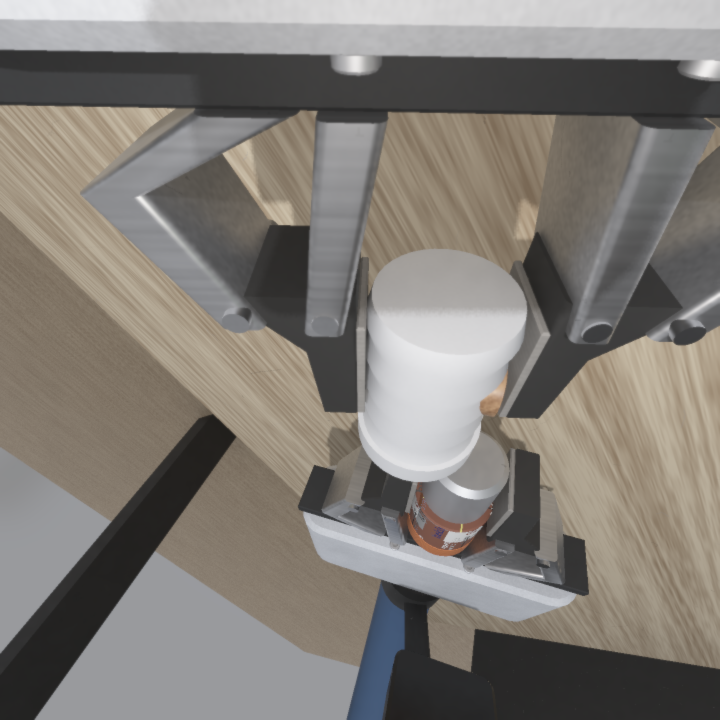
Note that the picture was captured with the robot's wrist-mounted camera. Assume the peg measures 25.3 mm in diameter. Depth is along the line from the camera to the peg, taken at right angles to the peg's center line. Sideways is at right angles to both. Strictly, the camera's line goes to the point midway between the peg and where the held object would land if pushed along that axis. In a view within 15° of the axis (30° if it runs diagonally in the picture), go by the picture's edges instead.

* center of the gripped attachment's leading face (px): (415, 425)
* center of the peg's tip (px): (470, 457)
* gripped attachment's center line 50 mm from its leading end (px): (446, 303)
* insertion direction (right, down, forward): [-0.01, 0.64, 0.77]
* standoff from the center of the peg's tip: 13.0 mm
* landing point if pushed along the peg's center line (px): (411, 446)
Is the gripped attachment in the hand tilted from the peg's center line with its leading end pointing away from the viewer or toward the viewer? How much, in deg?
away, 1.8°
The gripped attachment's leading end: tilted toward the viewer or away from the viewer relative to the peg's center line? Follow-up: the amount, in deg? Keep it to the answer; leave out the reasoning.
away, 1.8°
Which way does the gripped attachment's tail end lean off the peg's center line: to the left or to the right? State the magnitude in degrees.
right, 1.2°
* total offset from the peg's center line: 19.2 mm
